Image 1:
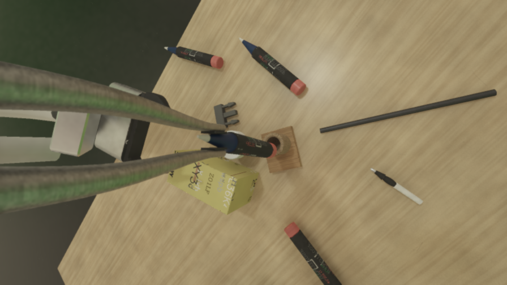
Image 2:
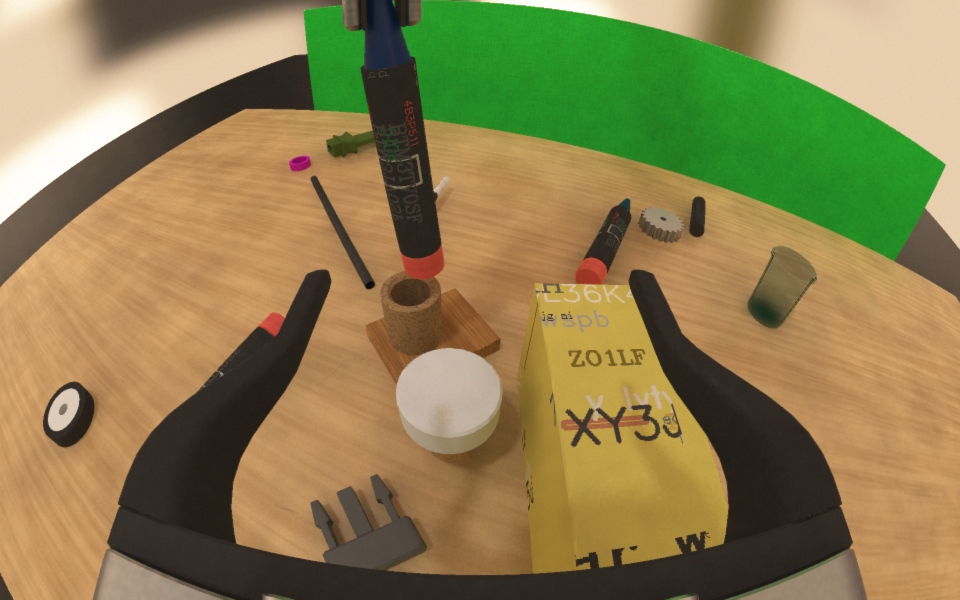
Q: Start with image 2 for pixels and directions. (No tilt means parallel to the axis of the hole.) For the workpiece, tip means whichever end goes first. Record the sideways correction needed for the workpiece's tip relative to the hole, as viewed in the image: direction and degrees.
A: Left, 6.0°

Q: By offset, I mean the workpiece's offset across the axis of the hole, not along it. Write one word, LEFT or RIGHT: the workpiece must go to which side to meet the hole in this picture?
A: LEFT

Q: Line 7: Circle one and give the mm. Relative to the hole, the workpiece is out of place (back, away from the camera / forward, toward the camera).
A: Back, away from the camera, 1.8 mm
